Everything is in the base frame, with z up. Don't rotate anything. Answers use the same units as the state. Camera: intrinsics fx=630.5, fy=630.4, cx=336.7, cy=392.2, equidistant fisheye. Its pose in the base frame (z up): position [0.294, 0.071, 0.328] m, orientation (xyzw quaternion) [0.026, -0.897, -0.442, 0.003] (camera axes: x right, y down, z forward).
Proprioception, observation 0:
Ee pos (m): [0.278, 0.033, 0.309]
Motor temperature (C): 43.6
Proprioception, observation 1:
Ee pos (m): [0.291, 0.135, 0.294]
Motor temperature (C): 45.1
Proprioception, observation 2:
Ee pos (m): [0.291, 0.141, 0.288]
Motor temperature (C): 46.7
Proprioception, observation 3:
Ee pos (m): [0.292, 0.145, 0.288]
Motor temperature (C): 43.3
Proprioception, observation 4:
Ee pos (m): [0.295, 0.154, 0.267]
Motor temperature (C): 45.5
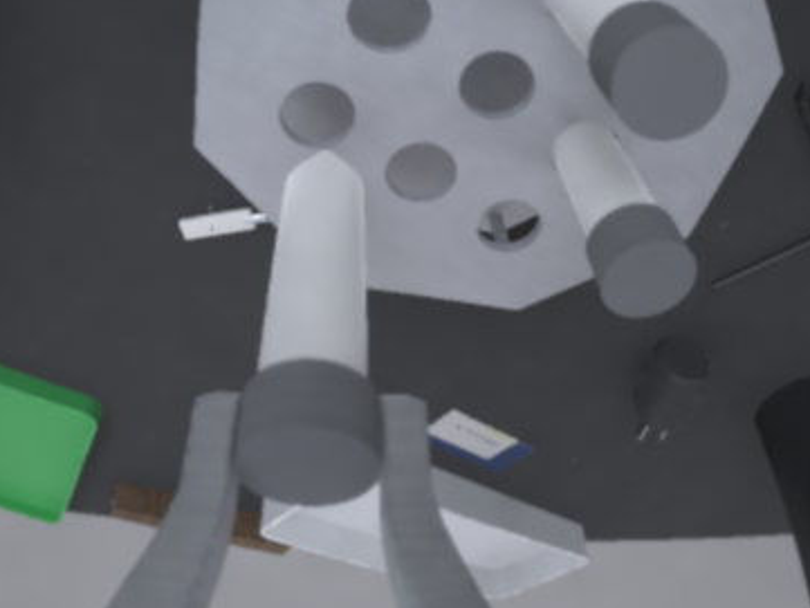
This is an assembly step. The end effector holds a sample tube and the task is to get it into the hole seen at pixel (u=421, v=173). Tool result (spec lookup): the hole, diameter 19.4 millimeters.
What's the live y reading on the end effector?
0.154 m
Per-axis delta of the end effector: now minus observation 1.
[0.004, 0.019, -0.027]
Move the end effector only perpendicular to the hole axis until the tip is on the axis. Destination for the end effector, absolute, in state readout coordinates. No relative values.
[0.270, 0.159, 0.267]
